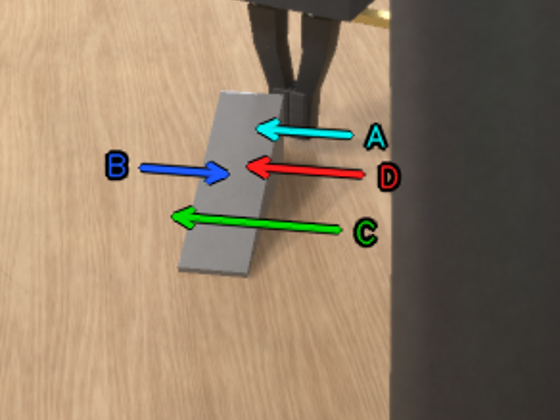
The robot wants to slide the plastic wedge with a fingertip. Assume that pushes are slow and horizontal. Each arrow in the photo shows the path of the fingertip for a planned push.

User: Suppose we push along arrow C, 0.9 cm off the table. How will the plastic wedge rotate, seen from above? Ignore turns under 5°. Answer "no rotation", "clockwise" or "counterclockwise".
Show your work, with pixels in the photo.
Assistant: The push goes from (337, 229) to (176, 216).
In the photo, it goes mostly left.
The center of mass is at (239, 173). Projected to the push's height, it's at (239, 182).
The push's line passes below the center of mass.
Pushing left, below the center of mass, turns it clockwise.
Answer: clockwise
